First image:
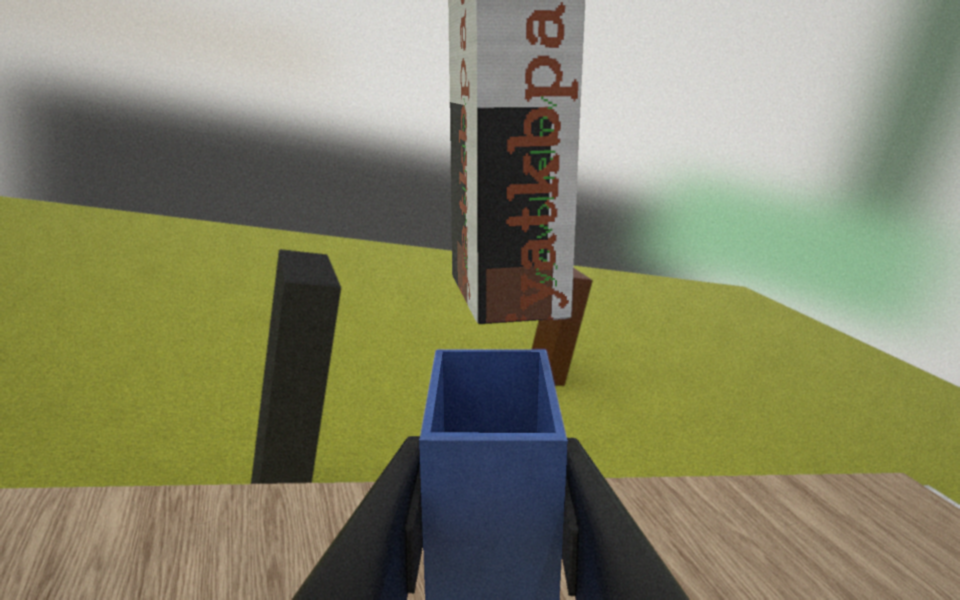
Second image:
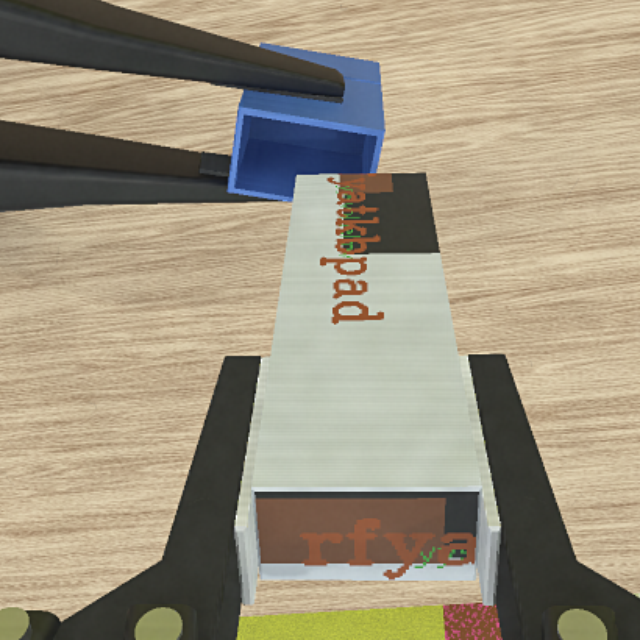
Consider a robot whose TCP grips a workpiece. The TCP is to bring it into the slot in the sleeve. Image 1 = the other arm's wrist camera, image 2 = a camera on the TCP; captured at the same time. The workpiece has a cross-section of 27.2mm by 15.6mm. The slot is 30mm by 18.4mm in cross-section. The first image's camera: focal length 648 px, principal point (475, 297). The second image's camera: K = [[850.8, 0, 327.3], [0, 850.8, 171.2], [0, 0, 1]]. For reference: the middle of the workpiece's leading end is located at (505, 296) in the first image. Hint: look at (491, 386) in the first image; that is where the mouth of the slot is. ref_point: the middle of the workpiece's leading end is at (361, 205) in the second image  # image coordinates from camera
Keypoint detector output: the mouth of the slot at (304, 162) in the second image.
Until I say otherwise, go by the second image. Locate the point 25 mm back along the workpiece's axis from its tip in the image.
(362, 266)

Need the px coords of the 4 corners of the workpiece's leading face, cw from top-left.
(296, 174), (425, 171), (424, 236), (300, 238)

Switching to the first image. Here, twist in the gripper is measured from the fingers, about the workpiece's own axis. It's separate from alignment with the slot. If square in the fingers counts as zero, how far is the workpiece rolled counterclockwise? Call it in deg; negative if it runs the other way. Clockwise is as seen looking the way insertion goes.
0

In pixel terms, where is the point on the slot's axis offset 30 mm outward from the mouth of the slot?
(492, 209)

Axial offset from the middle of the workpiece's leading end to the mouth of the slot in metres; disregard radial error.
0.012 m

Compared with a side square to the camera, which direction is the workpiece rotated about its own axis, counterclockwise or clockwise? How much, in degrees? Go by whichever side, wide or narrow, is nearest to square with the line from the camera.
13° counterclockwise

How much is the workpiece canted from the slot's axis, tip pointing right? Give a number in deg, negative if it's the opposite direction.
0

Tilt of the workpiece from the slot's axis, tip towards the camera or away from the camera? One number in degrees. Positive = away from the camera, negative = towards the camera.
0

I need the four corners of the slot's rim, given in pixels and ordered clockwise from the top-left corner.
(442, 351), (539, 351), (556, 433), (430, 432)

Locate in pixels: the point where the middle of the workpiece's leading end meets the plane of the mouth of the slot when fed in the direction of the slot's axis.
(505, 354)

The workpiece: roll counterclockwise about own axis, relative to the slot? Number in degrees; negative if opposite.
11

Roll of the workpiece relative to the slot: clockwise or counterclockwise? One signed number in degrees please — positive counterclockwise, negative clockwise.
11

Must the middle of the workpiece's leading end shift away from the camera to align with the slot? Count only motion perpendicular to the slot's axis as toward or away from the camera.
No

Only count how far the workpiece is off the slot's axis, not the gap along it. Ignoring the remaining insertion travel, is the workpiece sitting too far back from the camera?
Yes.

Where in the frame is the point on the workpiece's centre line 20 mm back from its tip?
(507, 186)

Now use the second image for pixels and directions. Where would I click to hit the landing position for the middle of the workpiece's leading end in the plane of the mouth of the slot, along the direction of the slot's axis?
(361, 182)

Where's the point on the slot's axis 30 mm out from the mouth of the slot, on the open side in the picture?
(296, 226)
